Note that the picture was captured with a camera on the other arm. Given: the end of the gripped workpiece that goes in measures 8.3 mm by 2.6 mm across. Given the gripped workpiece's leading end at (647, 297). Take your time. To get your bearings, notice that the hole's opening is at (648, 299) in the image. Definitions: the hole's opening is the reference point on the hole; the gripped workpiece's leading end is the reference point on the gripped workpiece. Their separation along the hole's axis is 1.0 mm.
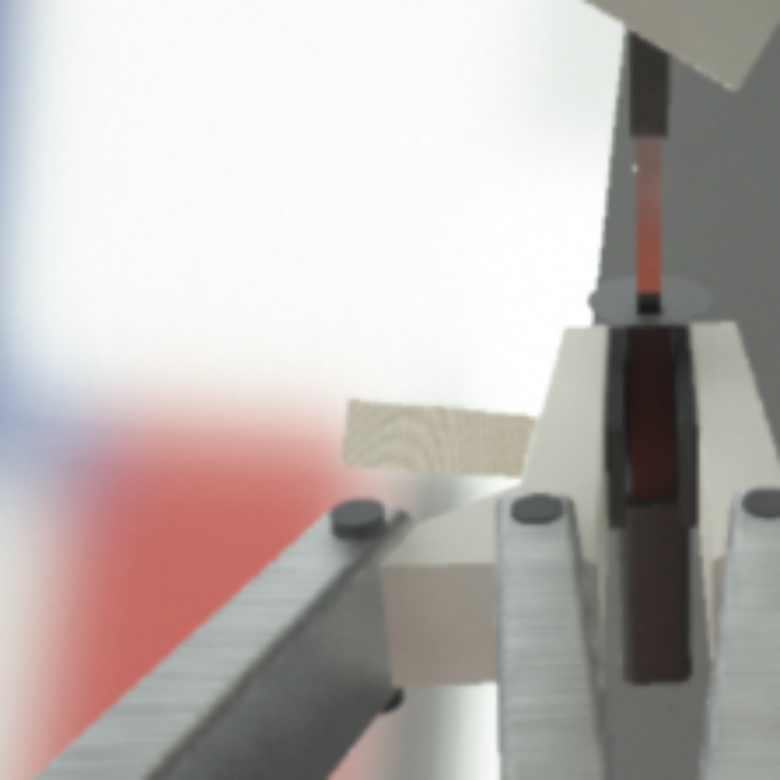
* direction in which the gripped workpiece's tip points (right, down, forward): [-0.02, 0.85, 0.53]
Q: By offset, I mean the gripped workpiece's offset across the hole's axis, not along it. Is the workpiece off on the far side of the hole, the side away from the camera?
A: No
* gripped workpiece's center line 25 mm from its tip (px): (648, 81)
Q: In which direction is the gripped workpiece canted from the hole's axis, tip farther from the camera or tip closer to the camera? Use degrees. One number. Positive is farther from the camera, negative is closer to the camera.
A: 6
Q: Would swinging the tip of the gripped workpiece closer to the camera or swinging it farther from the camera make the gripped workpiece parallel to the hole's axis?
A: closer
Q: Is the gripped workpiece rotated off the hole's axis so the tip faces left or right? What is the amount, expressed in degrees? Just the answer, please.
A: left, 1°
